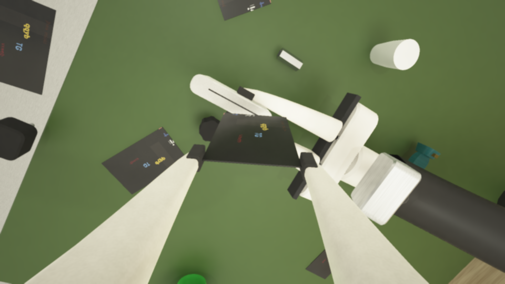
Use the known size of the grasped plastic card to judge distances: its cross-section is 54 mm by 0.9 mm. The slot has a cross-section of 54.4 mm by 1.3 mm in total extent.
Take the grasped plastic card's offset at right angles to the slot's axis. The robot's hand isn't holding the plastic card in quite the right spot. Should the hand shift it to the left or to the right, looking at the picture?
It should shift it to the left.
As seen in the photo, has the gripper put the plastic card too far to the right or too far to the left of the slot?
It has put it too far to the right.
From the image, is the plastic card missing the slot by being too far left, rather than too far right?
No
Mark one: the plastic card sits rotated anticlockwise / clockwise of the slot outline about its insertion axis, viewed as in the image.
anticlockwise
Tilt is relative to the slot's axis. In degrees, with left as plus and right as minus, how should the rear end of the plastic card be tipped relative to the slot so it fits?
-3.5°
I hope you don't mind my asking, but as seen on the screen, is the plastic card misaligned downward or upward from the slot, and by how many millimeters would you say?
Downward, 9 mm
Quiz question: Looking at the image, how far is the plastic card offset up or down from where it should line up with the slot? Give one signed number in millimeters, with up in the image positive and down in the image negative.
-9 mm
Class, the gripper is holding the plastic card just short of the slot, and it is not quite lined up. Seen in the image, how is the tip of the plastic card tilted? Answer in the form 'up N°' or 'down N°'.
up 10.3°
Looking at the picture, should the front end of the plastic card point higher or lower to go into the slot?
lower
